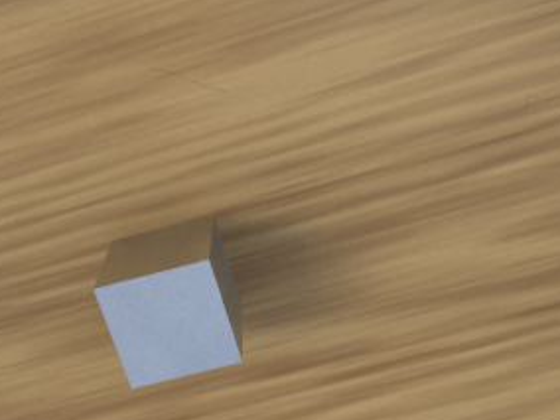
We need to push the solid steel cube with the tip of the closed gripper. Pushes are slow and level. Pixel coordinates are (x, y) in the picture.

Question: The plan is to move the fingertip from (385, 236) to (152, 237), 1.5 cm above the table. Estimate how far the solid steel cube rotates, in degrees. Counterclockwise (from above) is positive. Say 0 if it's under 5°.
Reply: 58
